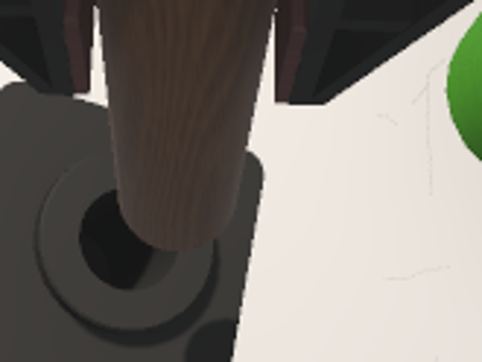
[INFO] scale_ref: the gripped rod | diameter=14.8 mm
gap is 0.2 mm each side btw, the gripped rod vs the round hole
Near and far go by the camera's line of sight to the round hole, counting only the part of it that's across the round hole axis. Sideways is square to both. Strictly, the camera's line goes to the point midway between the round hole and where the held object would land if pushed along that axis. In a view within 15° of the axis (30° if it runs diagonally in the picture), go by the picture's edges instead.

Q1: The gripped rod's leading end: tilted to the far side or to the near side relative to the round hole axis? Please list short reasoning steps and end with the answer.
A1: Leading end at (177,193)
50 mm back along its center line: (184,31)
If it were straight, that would be at (368,80)
The difference has a component of 117.6 px to the near side
At about 9.79 px/mm, that's 117.6 / 9.79 = 12.0 mm
Its back end leans asin(12.0 / 50) = 14° that way, so its leading end points to the far side
Answer: far side
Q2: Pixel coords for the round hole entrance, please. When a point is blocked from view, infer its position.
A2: (129,238)
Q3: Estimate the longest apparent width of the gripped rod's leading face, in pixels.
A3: 118
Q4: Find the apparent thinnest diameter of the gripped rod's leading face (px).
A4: 112
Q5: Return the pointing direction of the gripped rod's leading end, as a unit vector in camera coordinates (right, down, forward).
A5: [-0.02, 0.33, 0.94]
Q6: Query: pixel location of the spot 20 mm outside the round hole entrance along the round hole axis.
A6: (176,212)
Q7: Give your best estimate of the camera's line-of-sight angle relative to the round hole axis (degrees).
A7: 20
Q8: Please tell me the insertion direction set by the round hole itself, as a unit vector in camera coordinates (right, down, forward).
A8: [-0.35, 0.24, 0.91]
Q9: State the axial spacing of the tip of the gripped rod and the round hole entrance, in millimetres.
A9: 26.4
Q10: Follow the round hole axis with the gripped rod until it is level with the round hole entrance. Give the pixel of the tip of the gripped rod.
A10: (115,230)
